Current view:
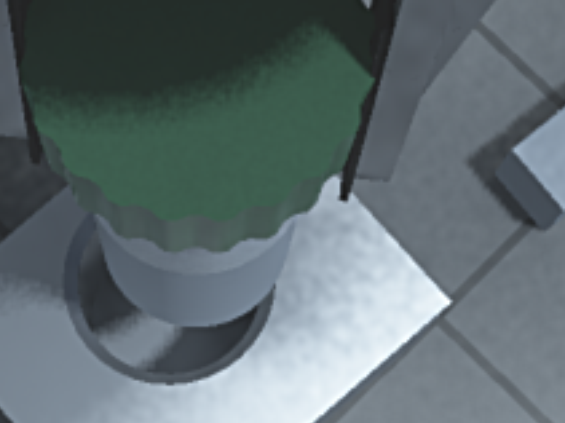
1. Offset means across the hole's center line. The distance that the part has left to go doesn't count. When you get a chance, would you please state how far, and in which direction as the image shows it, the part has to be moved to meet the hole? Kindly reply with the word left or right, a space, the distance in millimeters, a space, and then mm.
left 4.2 mm
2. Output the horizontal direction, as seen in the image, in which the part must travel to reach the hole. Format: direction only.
left
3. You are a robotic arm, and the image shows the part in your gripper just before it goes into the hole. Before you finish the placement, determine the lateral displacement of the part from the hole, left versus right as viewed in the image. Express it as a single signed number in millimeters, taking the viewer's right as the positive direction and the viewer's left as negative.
+4.2 mm
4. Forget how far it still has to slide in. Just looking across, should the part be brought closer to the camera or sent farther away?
closer
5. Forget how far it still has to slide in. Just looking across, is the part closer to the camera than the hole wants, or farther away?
farther away
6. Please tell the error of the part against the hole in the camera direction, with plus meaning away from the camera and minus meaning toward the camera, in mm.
+3.5 mm
